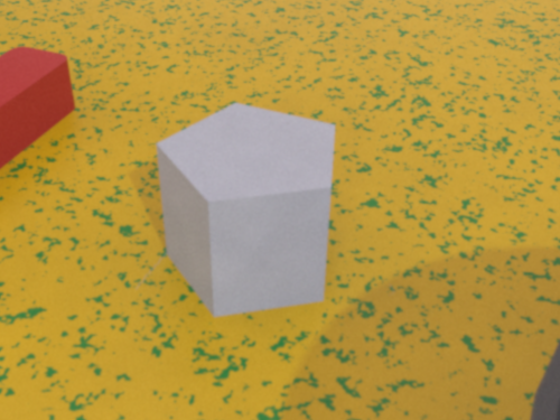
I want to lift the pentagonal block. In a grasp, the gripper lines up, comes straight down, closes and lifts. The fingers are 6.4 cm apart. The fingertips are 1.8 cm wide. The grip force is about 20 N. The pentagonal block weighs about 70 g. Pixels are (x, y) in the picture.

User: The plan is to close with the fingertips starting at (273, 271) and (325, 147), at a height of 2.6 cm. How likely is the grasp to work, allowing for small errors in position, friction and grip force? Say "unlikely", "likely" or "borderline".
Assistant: likely
